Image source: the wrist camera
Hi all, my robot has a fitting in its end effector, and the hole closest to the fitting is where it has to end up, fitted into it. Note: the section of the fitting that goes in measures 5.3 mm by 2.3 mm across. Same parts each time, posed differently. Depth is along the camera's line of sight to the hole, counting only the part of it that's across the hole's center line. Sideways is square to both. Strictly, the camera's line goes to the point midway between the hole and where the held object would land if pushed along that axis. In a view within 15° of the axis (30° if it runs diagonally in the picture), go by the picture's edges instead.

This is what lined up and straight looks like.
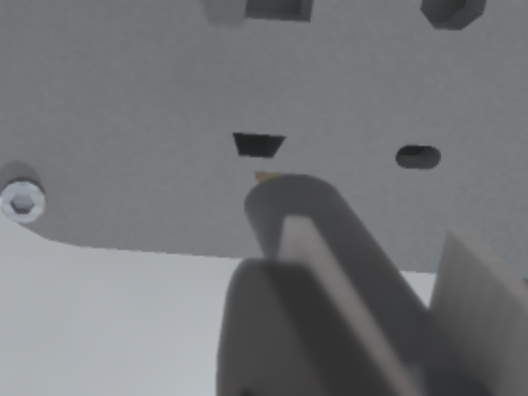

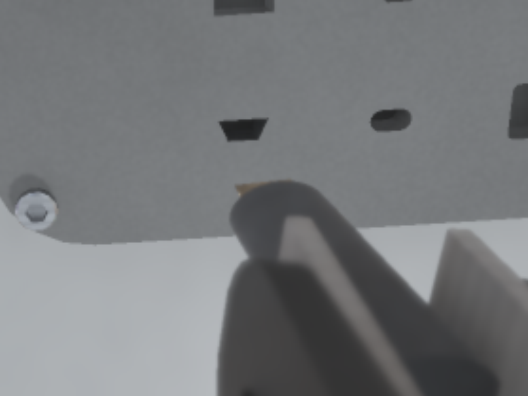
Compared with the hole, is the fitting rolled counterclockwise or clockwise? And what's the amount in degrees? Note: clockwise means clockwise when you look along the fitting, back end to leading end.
2 degrees counterclockwise
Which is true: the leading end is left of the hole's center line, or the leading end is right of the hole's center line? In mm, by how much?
2 mm left
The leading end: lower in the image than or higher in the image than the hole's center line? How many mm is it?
0 mm
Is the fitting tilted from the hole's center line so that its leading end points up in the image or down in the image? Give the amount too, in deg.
3 degrees down
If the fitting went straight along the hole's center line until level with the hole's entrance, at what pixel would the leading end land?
[224, 132]

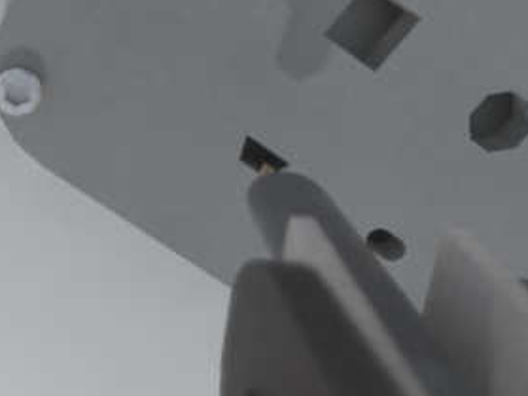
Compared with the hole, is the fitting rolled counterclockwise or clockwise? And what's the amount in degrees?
0 degrees
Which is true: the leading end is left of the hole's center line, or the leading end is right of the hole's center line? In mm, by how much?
0 mm
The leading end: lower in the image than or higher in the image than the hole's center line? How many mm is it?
0 mm
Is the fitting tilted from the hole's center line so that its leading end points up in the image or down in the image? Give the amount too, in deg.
0 degrees
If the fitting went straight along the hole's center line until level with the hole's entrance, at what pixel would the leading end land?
[260, 158]

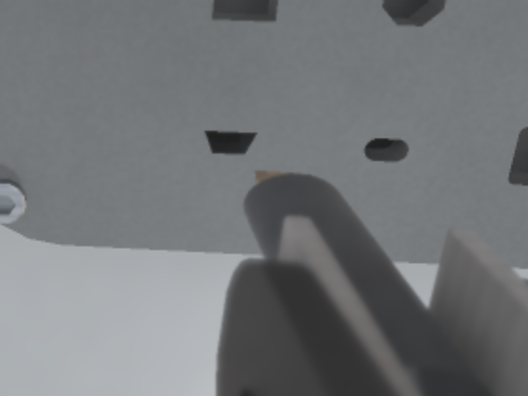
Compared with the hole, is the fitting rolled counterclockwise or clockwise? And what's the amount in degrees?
2 degrees clockwise
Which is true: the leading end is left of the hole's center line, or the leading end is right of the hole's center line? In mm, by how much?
2 mm right
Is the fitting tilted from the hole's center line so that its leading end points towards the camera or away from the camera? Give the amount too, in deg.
0 degrees
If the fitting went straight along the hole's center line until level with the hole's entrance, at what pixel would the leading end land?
[253, 137]
